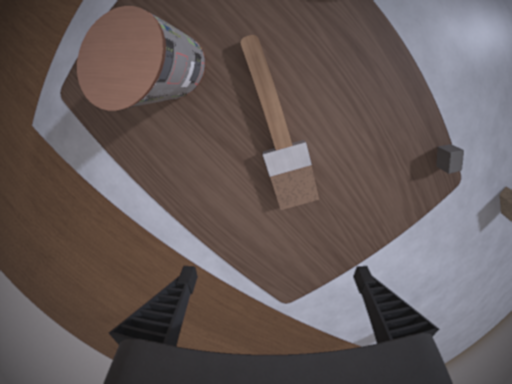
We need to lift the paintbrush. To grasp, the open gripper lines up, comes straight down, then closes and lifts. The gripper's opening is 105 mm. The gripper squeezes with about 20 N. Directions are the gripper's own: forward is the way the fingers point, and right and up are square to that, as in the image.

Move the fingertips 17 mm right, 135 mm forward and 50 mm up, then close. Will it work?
Yes.

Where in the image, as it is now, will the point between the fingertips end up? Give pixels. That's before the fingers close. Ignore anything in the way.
(288, 145)
